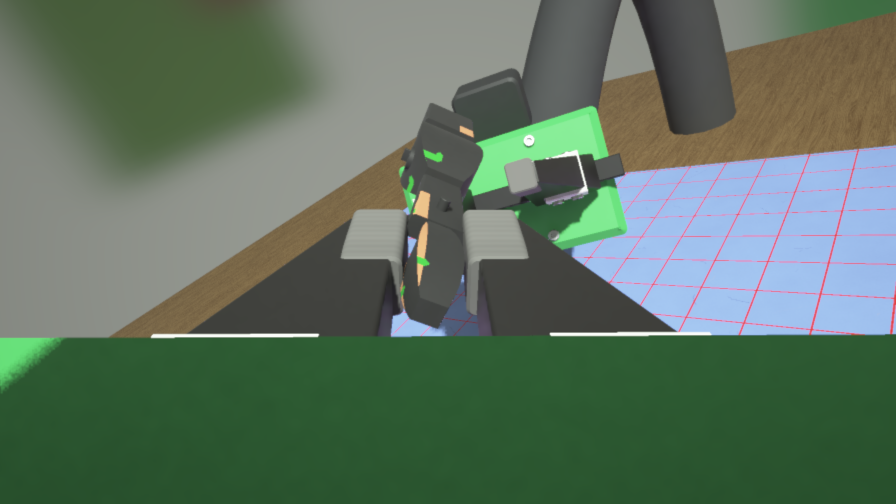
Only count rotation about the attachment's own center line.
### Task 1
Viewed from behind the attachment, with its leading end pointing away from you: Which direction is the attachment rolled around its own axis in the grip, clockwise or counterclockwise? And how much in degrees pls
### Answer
22.5 deg clockwise
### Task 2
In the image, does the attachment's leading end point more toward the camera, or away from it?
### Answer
away
